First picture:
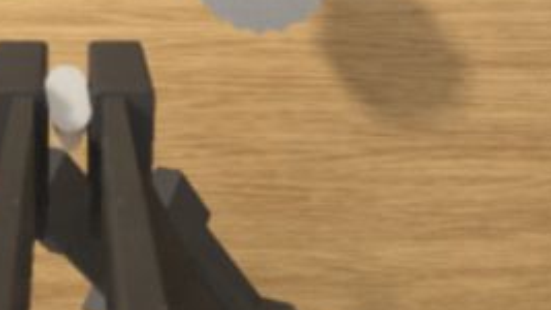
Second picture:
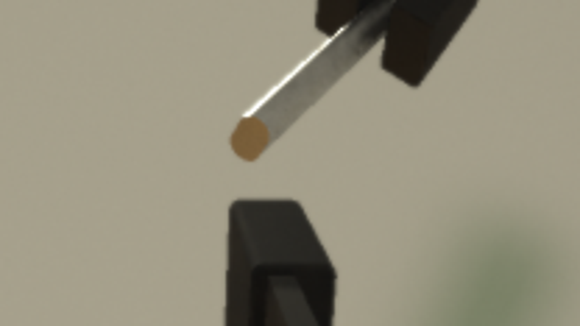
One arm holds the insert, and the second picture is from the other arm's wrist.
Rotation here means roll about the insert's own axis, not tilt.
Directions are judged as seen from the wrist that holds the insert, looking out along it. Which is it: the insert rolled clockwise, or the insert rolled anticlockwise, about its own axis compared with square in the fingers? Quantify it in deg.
9 deg anticlockwise
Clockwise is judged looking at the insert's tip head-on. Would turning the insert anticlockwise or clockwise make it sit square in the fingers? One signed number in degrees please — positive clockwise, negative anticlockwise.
-9
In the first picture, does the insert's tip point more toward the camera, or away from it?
away
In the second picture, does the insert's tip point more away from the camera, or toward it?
toward
